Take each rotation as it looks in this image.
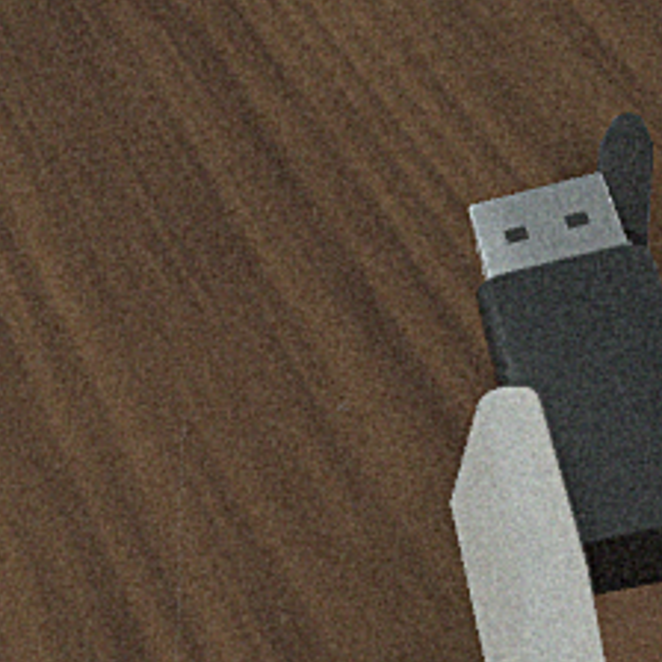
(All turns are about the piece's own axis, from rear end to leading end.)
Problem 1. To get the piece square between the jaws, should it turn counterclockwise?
no
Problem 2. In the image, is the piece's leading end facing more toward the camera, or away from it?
away
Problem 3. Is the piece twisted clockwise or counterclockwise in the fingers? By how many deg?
19 degrees counterclockwise
